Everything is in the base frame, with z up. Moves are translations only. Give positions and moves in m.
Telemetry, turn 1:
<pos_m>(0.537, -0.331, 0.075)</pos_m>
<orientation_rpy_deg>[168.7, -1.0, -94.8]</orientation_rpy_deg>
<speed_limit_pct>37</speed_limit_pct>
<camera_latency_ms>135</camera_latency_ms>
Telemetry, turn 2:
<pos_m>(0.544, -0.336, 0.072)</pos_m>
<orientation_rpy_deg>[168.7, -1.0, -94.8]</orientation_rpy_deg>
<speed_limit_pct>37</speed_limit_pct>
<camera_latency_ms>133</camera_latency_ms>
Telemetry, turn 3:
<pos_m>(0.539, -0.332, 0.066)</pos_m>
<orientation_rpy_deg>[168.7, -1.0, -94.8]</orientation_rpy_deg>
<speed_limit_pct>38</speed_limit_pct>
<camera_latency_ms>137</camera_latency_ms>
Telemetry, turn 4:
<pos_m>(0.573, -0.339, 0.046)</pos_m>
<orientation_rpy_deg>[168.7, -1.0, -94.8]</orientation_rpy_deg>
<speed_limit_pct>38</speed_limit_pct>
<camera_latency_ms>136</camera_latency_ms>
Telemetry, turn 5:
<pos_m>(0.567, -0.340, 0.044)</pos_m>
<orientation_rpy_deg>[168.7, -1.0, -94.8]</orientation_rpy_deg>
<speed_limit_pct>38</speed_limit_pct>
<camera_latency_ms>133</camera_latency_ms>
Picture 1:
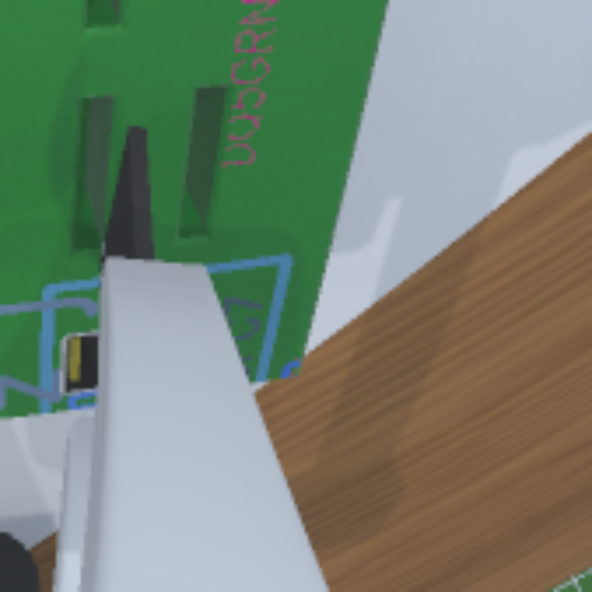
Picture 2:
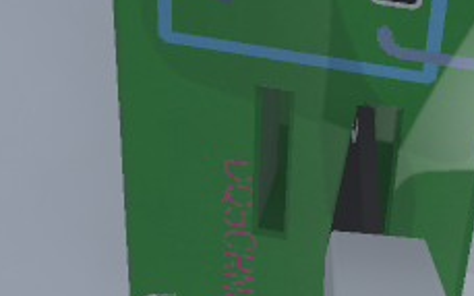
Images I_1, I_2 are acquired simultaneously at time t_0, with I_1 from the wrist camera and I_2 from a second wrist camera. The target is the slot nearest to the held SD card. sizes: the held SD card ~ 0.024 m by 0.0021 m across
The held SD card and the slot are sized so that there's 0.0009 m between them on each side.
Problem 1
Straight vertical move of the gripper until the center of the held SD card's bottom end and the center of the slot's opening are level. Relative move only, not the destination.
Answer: (0.000, 0.000, -0.001)

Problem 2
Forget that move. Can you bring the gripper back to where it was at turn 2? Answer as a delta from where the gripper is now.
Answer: (-0.023, 0.004, 0.028)

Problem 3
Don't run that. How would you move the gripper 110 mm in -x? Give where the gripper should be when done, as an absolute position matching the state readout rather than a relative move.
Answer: (0.457, -0.340, 0.044)

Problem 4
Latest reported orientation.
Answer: [168.7, -1.0, -94.8]
